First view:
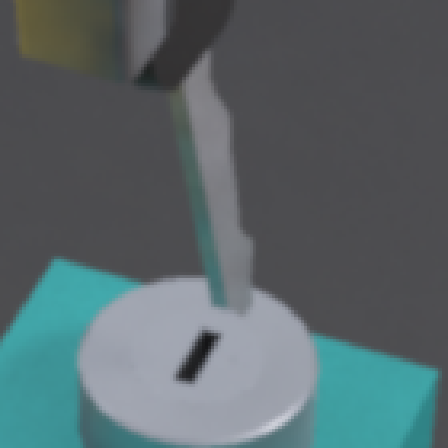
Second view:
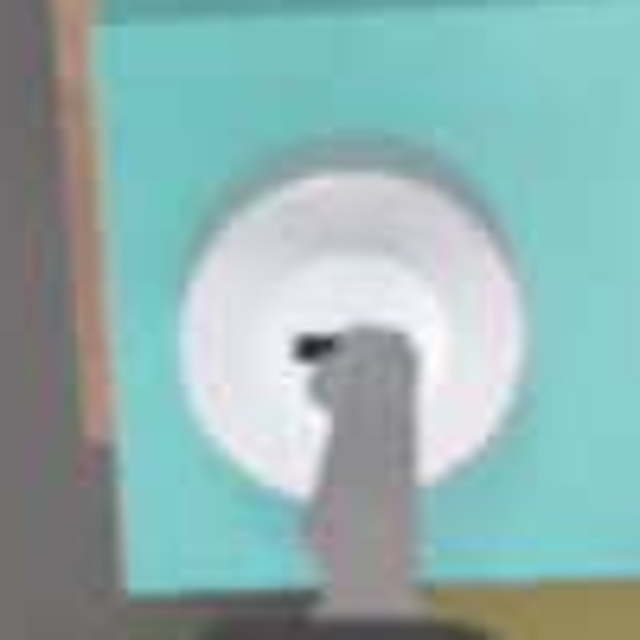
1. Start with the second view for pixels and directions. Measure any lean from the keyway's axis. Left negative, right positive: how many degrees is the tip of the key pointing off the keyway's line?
4°

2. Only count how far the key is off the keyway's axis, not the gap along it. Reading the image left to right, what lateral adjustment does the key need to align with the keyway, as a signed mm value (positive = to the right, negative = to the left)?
-1 mm

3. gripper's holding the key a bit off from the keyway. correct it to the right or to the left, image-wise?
to the left

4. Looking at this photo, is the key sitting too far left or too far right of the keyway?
It's sitting too far right.

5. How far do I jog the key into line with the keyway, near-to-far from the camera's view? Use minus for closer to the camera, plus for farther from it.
+5 mm

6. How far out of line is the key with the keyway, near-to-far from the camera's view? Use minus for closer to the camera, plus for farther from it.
-5 mm

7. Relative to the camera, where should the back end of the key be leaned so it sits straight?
Toward the camera
